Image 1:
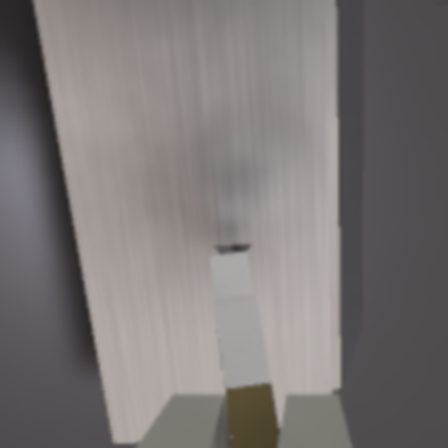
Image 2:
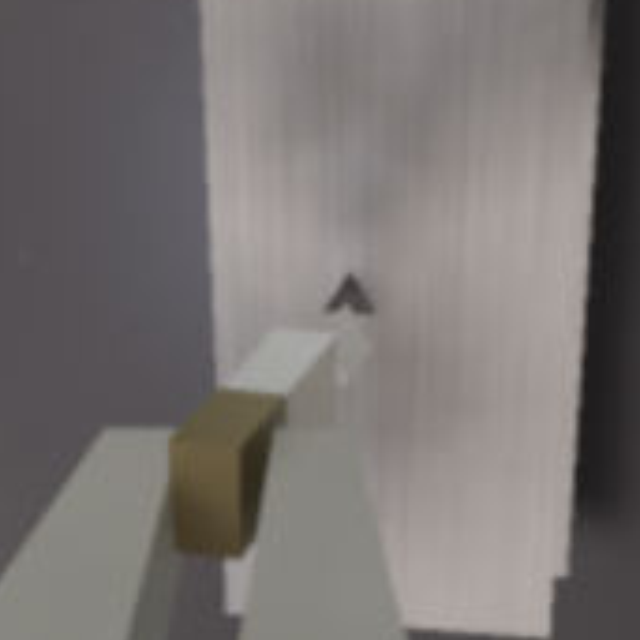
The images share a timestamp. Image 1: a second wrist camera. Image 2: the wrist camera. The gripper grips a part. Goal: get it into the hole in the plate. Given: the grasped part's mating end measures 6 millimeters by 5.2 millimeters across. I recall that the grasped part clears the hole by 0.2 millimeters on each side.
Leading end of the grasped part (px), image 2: (346, 331)
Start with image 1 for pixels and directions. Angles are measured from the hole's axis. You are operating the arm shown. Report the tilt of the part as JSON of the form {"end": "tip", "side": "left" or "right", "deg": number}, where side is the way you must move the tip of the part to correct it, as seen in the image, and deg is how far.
{"end": "tip", "side": "right", "deg": 9}
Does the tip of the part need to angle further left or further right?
Further right
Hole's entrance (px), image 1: (233, 254)
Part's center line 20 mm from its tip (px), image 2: (293, 395)
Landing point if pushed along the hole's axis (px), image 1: (230, 245)
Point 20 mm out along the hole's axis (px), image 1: (226, 325)
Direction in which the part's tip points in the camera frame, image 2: [0.23, -0.26, 0.94]
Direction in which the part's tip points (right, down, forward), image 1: [-0.20, -0.64, 0.74]
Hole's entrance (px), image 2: (350, 299)
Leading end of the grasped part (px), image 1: (229, 261)
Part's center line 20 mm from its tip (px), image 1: (241, 348)
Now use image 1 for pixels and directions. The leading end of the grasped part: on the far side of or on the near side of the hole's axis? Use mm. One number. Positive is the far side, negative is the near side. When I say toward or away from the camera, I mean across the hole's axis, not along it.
-1.6
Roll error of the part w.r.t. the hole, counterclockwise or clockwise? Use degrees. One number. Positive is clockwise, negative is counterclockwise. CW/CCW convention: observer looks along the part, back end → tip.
-1
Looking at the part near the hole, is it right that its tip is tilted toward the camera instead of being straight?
Yes
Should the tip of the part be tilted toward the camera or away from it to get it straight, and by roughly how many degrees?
Away from the camera, 7°
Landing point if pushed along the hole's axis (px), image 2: (352, 312)
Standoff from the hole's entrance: 4.9 mm
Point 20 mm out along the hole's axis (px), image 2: (323, 383)
